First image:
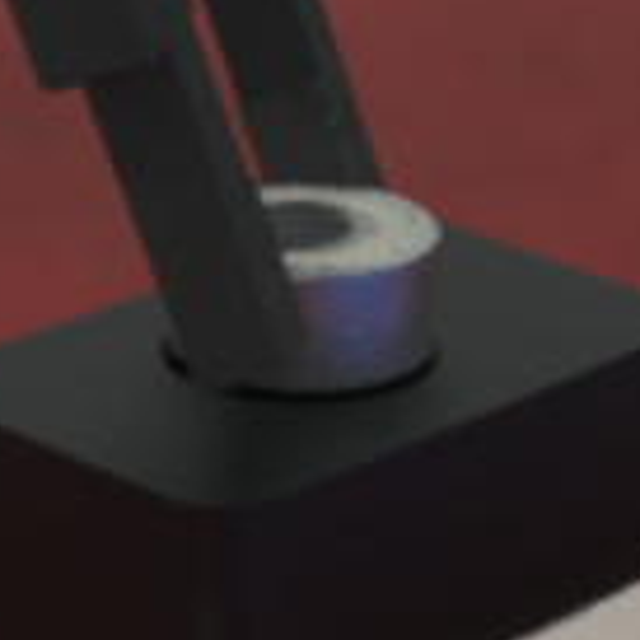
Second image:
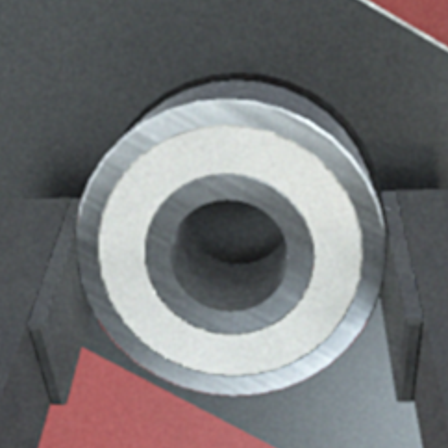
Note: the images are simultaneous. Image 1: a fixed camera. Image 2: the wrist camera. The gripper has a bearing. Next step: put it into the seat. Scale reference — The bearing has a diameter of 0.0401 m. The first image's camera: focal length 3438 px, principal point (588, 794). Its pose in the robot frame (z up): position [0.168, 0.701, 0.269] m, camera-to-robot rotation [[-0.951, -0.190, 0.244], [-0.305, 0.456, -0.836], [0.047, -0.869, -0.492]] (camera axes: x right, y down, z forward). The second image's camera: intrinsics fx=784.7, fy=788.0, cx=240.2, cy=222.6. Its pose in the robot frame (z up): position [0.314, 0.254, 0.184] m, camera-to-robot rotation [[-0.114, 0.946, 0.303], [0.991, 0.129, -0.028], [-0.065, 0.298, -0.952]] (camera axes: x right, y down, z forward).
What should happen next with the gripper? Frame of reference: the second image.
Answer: It's lined up and straight, so push it straight in.

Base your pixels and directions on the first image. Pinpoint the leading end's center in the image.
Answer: (302, 338)

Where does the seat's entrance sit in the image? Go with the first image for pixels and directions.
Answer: (300, 348)

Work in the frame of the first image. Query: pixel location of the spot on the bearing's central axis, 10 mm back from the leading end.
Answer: (303, 275)

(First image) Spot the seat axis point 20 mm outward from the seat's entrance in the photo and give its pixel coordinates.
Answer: (301, 222)

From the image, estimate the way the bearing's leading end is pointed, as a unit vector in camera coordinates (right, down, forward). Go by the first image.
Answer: [-0.05, 0.87, 0.49]

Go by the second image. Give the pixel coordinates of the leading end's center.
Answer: (238, 216)

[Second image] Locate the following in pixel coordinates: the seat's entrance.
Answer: (240, 214)

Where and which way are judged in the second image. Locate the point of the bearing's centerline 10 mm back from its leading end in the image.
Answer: (233, 237)

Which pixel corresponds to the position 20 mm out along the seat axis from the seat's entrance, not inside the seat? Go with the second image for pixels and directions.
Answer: (229, 260)

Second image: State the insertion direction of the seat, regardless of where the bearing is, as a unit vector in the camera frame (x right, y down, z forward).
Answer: [0.07, -0.30, 0.95]

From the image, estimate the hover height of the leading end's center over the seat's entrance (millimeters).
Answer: 1.7

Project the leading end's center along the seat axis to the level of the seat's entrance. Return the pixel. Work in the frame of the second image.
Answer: (239, 213)

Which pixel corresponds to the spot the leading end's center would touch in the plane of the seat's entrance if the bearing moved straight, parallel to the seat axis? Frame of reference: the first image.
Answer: (302, 348)
